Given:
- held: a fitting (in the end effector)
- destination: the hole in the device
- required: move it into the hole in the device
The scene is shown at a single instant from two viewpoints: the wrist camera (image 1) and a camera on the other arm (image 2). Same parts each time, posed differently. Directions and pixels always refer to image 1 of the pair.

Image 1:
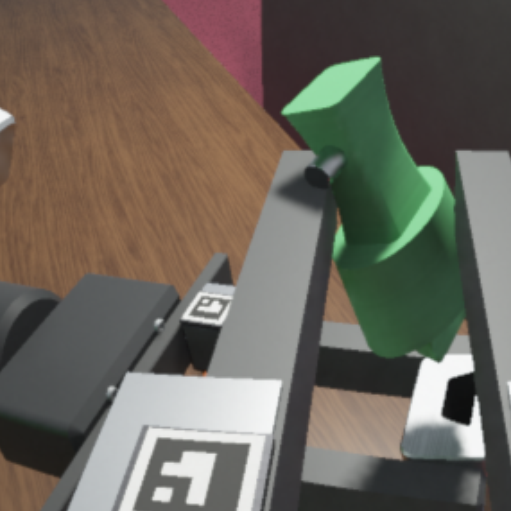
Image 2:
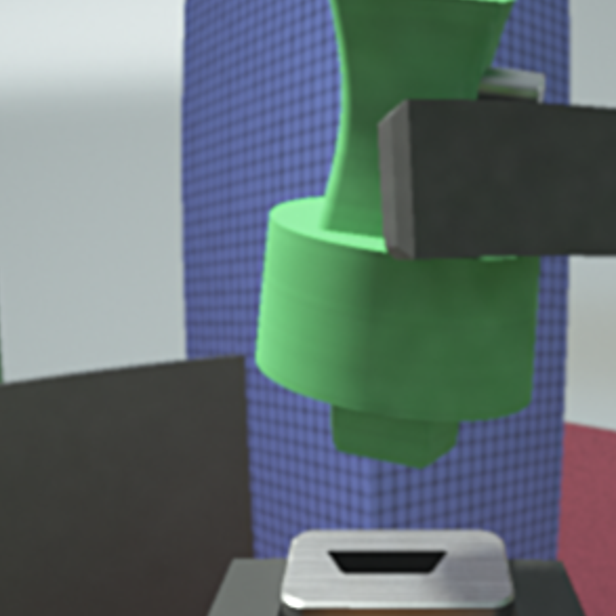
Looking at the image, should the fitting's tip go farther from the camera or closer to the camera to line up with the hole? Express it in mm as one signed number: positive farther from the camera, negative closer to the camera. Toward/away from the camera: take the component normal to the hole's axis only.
-0.6
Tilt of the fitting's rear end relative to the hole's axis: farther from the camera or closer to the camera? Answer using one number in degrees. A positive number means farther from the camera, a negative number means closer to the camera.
-1
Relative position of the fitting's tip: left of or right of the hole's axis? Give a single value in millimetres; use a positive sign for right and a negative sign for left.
-2.2
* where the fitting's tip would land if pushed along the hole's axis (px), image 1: (452, 396)

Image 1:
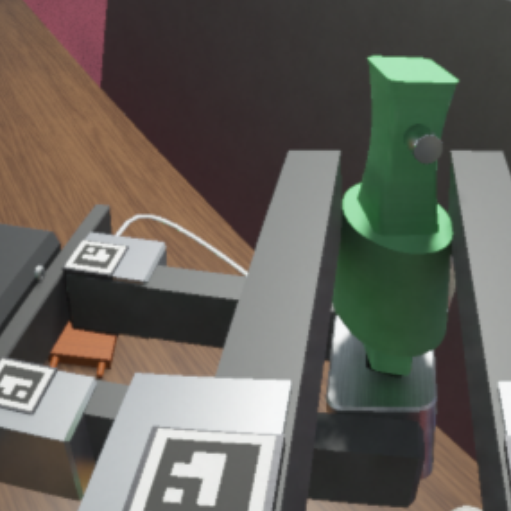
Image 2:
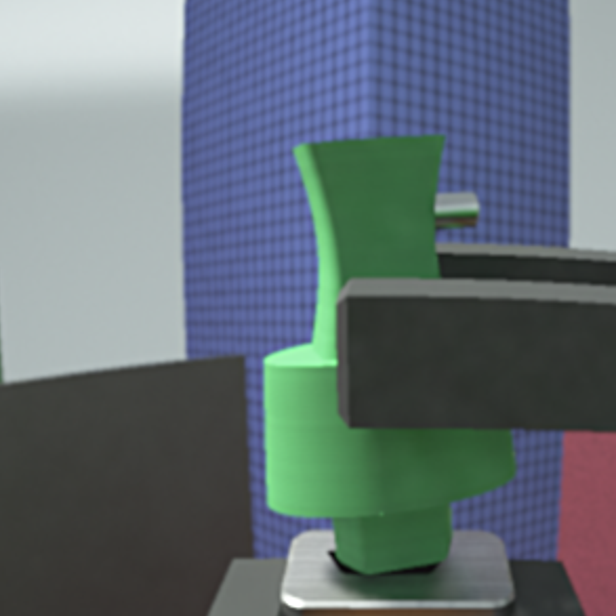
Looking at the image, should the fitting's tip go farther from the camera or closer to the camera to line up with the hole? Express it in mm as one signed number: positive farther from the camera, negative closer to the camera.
2.5
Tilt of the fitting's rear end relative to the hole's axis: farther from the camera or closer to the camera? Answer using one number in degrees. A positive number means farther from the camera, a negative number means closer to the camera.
4
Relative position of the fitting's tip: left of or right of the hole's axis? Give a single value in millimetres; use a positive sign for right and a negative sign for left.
-0.5
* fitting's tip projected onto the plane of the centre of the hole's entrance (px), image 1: (382, 355)

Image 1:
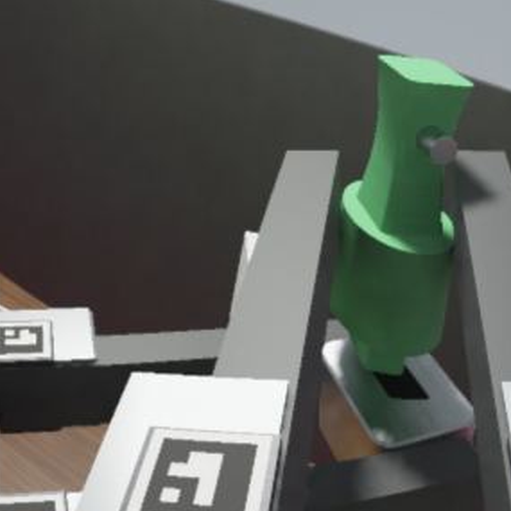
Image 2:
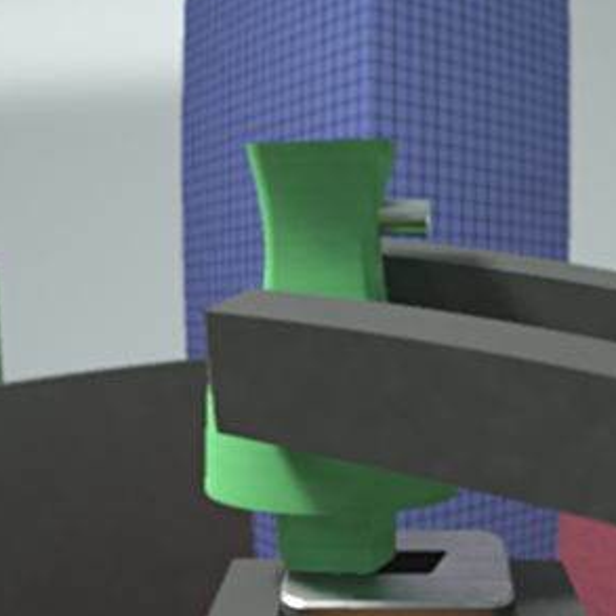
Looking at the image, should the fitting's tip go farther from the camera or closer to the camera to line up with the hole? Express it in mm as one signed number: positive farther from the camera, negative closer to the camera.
-8.3
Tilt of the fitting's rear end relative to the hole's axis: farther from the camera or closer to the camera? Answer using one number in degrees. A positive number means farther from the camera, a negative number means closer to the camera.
3
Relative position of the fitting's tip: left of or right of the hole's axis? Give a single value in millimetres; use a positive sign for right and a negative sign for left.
-5.8
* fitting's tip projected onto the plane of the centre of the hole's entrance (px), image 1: (372, 353)

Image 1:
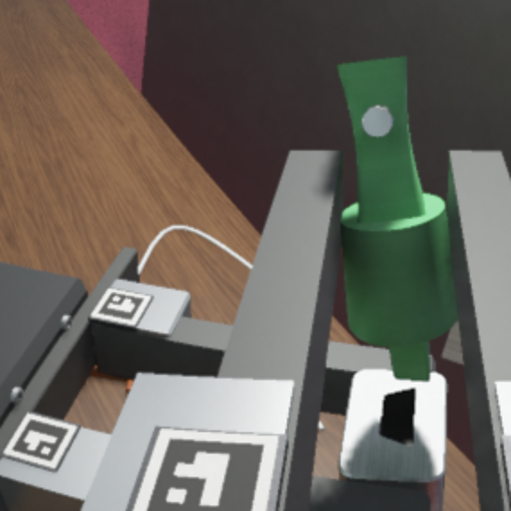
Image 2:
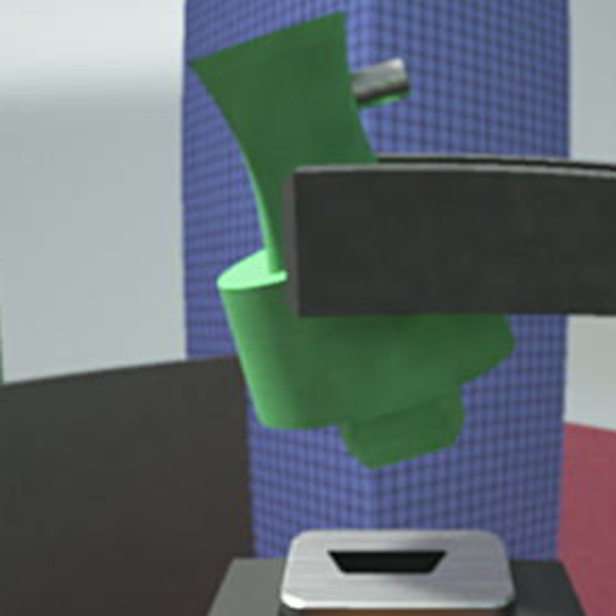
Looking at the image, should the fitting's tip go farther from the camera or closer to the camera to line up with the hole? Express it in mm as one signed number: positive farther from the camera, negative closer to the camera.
4.0
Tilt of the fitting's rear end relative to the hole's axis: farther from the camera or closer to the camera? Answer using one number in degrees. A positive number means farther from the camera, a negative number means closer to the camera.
17
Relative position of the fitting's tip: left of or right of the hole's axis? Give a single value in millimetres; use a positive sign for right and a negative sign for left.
3.4
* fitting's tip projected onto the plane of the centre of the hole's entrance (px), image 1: (410, 425)
